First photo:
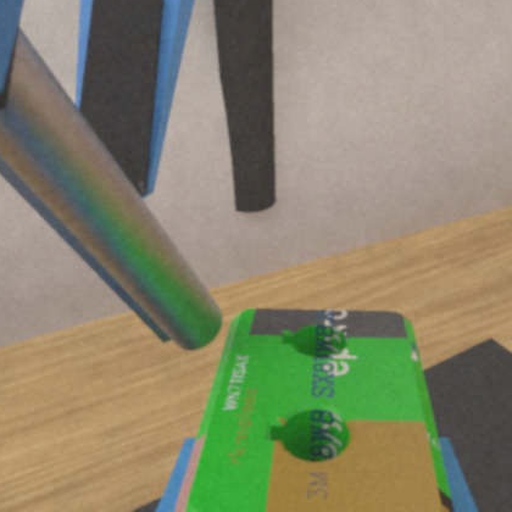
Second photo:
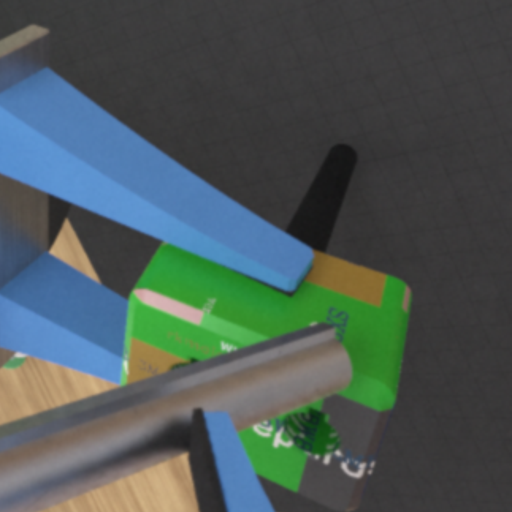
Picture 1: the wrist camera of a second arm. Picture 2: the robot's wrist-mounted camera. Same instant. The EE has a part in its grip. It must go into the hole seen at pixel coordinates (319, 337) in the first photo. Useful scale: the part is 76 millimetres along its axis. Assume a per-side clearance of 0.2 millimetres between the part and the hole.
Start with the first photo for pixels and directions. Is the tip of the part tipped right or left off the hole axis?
Right
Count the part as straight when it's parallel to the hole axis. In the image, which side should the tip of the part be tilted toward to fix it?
Left
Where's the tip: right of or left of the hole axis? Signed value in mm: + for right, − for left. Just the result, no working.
-22
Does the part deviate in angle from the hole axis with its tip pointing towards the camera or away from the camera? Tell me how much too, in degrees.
Away, 31 degrees
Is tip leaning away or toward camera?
away
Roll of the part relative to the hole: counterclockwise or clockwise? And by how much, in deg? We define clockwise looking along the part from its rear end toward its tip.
Counterclockwise, 16 degrees
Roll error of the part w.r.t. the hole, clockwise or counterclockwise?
Counterclockwise
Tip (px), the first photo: (196, 323)
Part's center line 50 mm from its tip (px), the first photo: (47, 141)
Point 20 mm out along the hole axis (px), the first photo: (320, 236)
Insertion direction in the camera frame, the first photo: [-0.01, 0.96, 0.28]
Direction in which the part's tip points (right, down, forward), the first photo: [0.19, 0.65, 0.73]
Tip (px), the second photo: (327, 361)
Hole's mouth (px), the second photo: (310, 436)
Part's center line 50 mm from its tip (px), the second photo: (75, 452)
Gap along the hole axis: 3 mm
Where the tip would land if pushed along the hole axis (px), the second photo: (330, 349)
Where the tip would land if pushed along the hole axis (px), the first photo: (197, 337)
